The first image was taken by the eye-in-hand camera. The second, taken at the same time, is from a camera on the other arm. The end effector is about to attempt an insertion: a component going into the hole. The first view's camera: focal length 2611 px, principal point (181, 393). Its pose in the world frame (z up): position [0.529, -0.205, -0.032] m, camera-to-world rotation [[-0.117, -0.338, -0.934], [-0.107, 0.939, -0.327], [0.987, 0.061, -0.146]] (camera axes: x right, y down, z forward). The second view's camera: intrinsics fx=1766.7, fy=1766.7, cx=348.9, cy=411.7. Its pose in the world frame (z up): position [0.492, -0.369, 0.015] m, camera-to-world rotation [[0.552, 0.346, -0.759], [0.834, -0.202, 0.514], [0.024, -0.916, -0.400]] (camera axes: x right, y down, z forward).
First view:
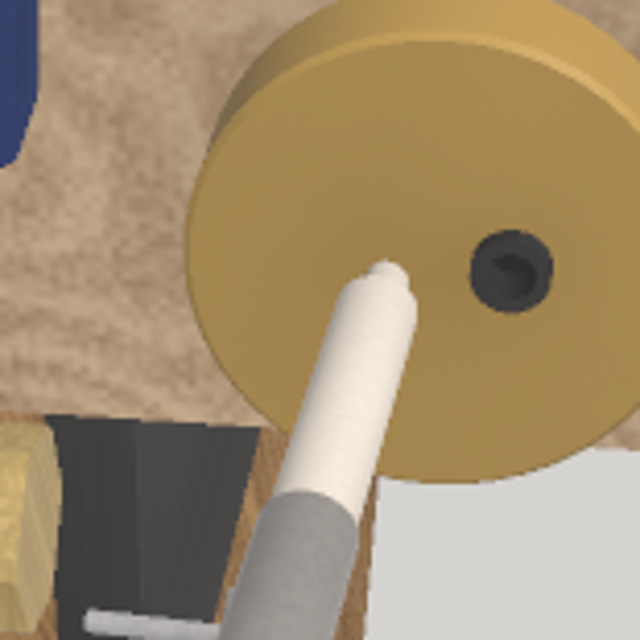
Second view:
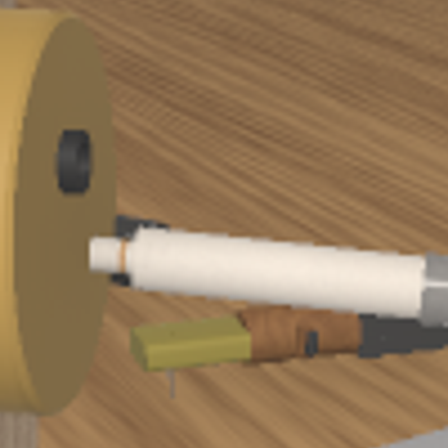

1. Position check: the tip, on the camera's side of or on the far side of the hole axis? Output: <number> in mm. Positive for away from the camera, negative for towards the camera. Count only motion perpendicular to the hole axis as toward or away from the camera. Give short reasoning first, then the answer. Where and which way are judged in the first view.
The first view: tip at (386, 279), hole at (510, 277)
The second view: tip at (91, 253), hole at (84, 163)
Let g be the gap along the axis, d the offset away from the first view's camera, and s the offset to the right in the first view
s ≈ -10.3 mm
In the first view it looks 1.2 mm out along the axis: 0.46 g + 0.89 d + 0.04 s = 1.2
In the second view it looks 1.2 mm out along the axis: 0.97 g + 0.25 d - 0.04 s = 1.2
Solving: g = 0.4 mm, d = 1.6 mm
=> +1.6
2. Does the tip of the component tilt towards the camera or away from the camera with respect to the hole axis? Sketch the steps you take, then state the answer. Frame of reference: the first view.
Tip at (386, 279)
30 mm back along its center line: (323, 482)
If it were straight, that would be at (350, 463)
The difference has a component of 23.8 px away from the camera
At about 11.16 px/mm, that's 23.8 / 11.16 = 2.1 mm
Its tail end leans asin(2.1 / 30) = 4° that way, so its tip points towards the camera
=> towards
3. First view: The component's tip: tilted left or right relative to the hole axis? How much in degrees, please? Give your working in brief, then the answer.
Tip at (386, 279)
30 mm back along its center line: (323, 482)
If it were straight, that would be at (350, 463)
The difference has a component of 24.6 px left
At about 13.3 px/mm, that's 24.6 / 13.3 = 1.8 mm
Its tail end leans asin(1.8 / 30) = 3° that way, so its tip points right
=> 3 degrees right
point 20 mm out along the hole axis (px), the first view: (497, 395)
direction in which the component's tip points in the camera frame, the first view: [0.22, -0.55, 0.81]
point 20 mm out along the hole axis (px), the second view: (268, 173)
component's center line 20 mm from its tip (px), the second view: (272, 272)
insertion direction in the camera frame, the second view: [-0.99, -0.07, 0.10]
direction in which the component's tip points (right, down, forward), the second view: [-0.99, -0.11, 0.01]
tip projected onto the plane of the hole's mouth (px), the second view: (88, 253)
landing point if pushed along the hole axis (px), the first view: (387, 277)
